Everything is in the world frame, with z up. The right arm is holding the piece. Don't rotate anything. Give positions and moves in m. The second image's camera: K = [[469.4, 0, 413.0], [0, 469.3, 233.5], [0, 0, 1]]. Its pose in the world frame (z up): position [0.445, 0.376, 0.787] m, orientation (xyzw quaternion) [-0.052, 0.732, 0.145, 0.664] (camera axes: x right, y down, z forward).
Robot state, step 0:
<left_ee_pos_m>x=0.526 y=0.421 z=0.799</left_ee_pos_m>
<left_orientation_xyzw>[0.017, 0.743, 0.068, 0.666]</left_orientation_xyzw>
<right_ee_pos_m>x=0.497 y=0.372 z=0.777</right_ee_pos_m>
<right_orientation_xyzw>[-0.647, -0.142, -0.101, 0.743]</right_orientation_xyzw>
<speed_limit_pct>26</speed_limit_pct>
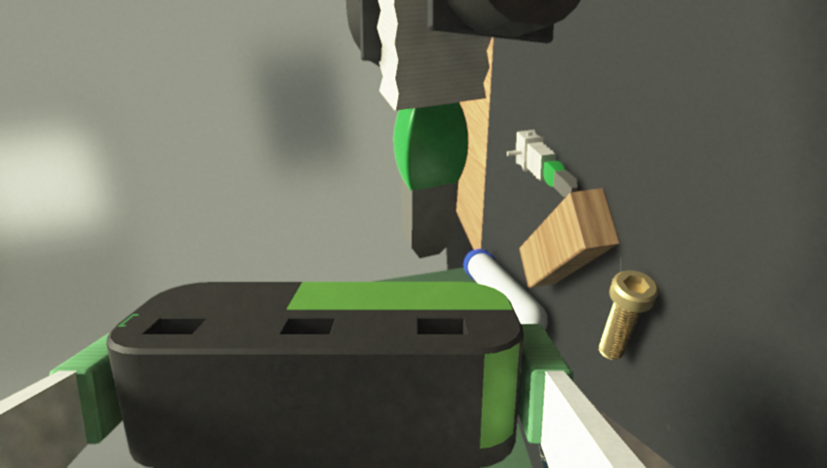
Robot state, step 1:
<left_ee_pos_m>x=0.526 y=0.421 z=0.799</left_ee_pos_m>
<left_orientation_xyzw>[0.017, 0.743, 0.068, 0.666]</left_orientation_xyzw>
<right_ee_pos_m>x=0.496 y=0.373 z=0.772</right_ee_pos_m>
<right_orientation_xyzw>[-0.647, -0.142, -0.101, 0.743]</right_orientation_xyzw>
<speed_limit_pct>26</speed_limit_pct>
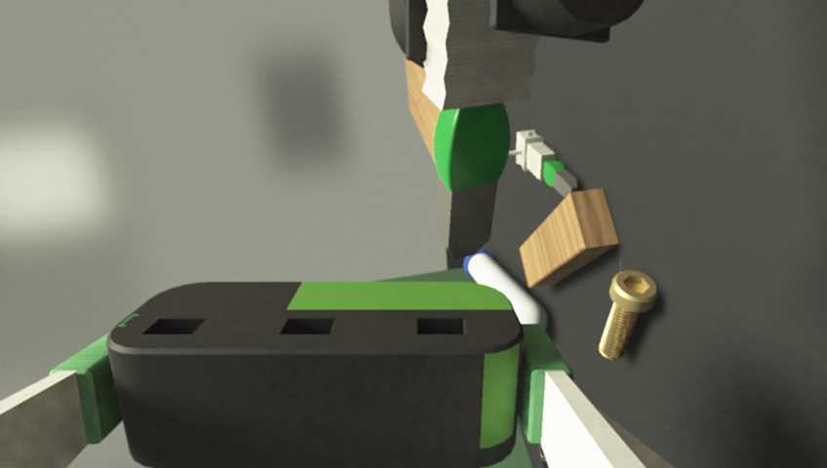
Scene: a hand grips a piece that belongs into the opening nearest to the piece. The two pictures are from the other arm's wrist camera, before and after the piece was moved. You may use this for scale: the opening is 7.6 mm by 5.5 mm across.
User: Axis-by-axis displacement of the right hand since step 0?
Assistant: x=-0.001 y=0.001 z=-0.005
